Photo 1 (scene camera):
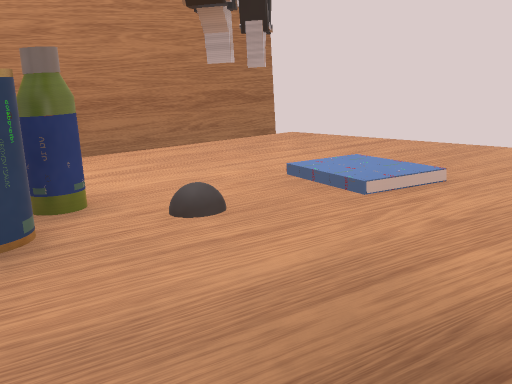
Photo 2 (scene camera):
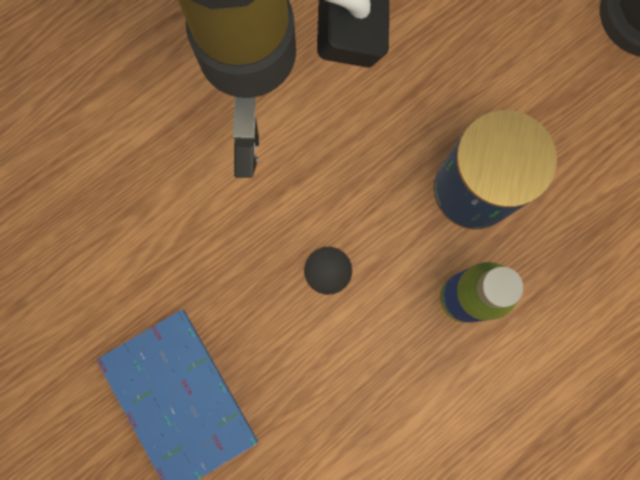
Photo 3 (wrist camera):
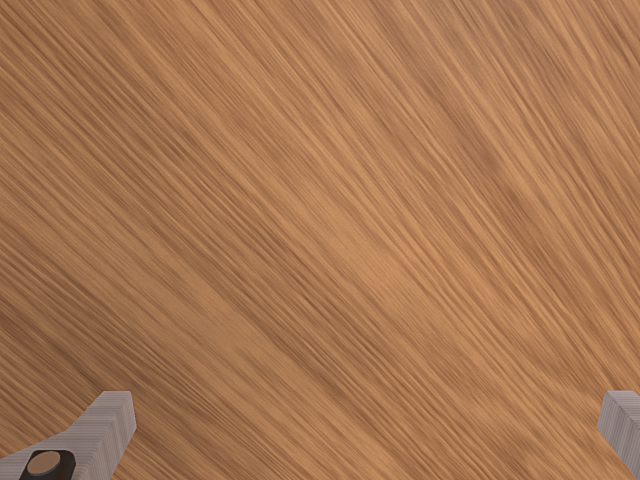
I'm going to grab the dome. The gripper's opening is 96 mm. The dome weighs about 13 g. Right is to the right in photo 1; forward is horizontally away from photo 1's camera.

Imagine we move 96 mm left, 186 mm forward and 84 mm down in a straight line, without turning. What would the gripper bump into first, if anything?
The bottle
